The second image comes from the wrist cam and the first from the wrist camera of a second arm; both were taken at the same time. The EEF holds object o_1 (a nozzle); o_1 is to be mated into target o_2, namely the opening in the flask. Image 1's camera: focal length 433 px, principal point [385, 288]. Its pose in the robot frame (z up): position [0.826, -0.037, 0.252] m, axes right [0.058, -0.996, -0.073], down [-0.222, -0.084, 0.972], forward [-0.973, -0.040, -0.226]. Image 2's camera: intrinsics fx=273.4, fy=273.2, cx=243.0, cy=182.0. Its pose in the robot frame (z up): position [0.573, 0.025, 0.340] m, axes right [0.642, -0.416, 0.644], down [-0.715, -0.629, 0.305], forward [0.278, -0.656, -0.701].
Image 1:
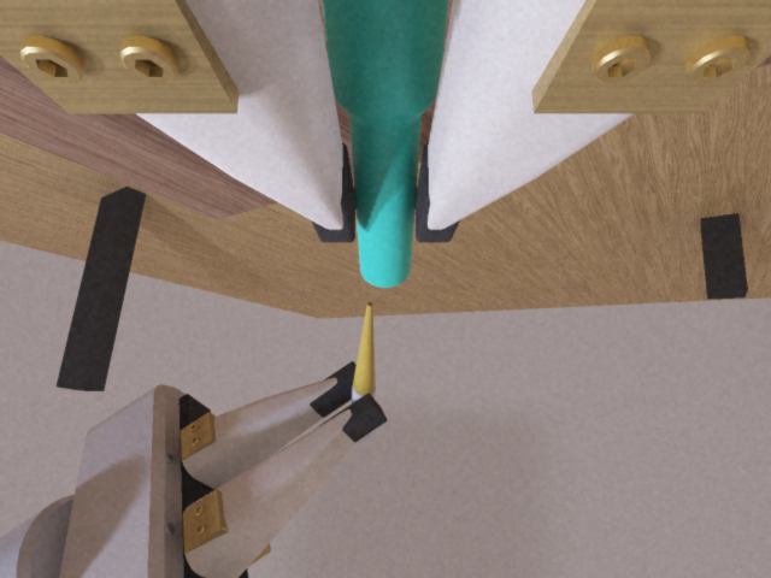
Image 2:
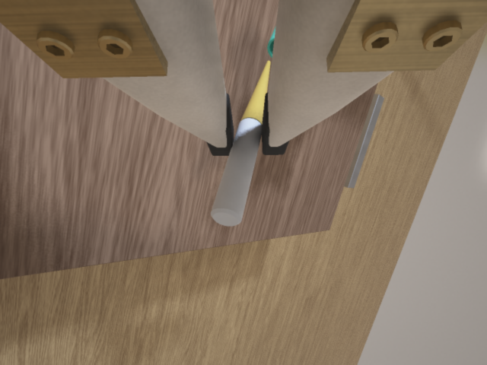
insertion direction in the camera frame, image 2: [0.30, -0.83, 0.48]
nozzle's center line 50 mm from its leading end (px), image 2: [252, 120]
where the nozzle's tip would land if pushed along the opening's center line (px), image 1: [368, 268]
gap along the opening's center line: 20.4 mm
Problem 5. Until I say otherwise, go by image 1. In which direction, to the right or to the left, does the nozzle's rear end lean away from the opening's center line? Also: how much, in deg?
left, 4°
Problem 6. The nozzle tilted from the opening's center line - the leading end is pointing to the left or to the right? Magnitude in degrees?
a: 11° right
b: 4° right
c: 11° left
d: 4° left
b
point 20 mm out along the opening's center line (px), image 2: [272, 70]
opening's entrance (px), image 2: [280, 49]
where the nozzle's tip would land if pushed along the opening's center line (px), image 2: [277, 41]
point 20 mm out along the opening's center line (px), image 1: [385, 303]
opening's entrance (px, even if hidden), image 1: [385, 268]
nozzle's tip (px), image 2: [268, 62]
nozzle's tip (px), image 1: [370, 304]
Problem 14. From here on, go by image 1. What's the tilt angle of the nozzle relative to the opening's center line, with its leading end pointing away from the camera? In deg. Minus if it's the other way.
8
